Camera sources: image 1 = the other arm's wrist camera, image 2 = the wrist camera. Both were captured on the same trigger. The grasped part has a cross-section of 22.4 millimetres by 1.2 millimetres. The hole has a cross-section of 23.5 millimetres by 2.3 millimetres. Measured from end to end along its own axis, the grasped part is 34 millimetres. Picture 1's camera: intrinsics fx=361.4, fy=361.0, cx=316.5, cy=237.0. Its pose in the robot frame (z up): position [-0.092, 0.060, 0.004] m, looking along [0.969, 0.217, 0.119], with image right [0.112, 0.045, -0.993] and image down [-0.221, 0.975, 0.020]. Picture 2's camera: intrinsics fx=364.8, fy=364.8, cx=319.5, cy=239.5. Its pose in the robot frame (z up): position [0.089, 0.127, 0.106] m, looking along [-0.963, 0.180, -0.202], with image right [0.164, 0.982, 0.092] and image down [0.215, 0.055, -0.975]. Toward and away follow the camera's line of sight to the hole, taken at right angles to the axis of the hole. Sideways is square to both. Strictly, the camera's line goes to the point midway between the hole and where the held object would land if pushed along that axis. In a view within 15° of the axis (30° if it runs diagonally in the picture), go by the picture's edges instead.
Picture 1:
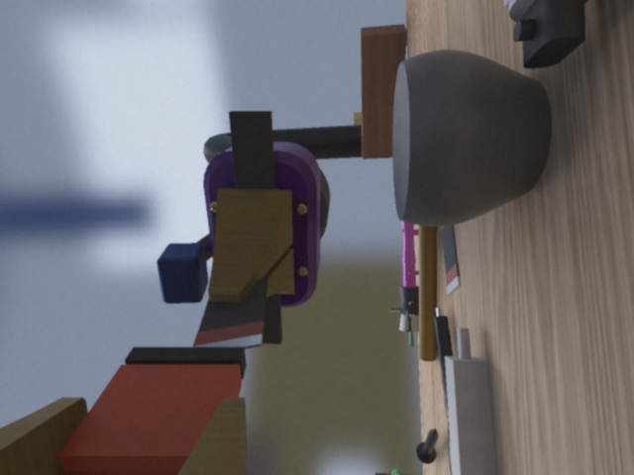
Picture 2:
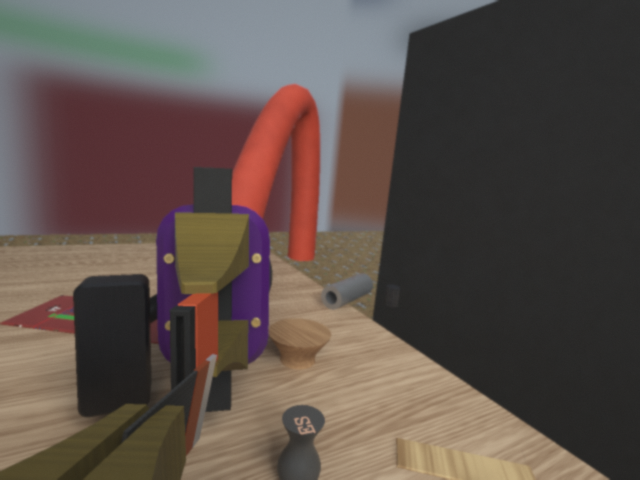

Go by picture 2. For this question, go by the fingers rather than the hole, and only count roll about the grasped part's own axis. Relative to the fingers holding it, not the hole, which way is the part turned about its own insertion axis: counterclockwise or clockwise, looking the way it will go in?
Clockwise
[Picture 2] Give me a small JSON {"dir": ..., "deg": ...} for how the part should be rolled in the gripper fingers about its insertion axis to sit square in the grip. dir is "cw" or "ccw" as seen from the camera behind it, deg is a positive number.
{"dir": "ccw", "deg": 11}
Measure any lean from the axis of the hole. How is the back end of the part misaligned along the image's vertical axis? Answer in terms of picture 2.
Tilted up
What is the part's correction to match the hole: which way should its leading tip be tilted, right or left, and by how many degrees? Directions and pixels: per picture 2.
Left, 6 degrees
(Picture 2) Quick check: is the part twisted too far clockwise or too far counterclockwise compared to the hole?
clockwise
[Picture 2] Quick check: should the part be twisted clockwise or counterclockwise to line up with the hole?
counterclockwise
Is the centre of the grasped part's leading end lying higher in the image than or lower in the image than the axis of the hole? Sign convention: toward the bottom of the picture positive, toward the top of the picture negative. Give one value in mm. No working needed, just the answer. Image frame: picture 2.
3.6
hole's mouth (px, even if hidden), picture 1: x=191, y=355
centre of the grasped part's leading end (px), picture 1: x=225, y=351
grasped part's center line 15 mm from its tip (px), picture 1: x=232, y=317
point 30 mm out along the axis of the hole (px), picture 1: x=220, y=290
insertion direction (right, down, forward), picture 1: [0.00, 0.40, -0.92]
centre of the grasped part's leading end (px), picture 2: x=206, y=396
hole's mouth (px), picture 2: x=179, y=355
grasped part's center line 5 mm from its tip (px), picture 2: x=196, y=406
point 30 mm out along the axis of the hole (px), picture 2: x=124, y=412
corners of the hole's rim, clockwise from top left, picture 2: x=175, y=316, x=183, y=316, x=183, y=392, x=176, y=392
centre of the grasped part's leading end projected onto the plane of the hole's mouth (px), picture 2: x=224, y=367
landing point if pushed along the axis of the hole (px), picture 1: x=210, y=394
